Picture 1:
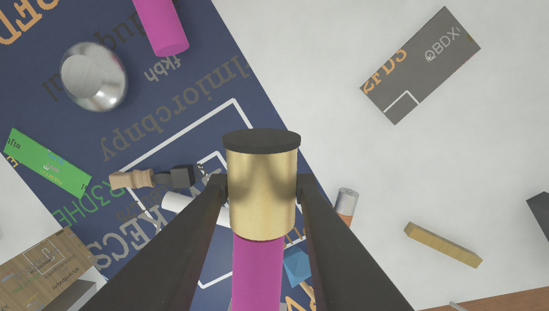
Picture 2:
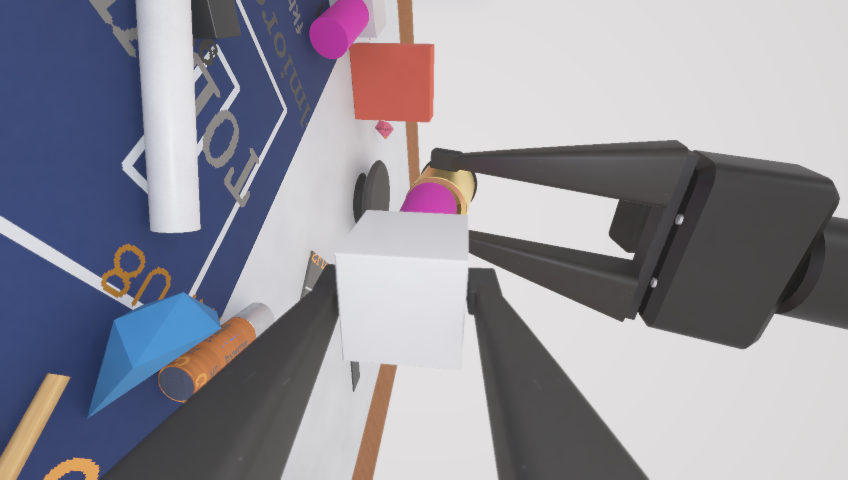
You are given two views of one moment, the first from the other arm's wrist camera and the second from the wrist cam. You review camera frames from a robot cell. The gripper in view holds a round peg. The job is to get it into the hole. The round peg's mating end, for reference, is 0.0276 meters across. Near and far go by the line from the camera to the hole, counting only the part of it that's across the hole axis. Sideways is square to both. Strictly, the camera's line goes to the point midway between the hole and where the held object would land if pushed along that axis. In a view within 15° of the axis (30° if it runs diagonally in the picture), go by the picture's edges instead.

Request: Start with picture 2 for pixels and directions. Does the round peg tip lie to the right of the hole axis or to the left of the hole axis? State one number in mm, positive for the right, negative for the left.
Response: -2.2

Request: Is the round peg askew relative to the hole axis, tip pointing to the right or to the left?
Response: left

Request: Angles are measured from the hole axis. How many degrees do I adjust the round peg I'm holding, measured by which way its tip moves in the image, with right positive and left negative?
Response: 4.7°

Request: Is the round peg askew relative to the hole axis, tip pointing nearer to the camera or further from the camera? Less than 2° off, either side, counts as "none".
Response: further

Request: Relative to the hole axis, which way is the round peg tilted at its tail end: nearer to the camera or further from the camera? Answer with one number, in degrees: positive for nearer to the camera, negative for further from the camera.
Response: +4.8

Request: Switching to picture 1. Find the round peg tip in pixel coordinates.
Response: (259,228)

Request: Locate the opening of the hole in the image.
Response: (262,220)

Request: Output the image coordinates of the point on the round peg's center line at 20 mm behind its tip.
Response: (257,262)

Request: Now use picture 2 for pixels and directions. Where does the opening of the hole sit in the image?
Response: (435,208)

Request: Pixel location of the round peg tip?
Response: (430,208)

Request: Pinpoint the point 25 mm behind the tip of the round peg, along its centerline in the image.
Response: (425,225)

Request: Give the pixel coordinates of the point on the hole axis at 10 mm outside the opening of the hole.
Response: (431,214)

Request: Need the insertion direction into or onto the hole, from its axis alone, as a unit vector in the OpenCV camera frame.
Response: [0.21, -0.40, 0.89]

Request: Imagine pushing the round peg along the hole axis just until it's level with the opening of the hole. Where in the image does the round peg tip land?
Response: (432,204)

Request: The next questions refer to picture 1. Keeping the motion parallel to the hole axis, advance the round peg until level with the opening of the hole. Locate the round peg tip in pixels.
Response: (259,219)
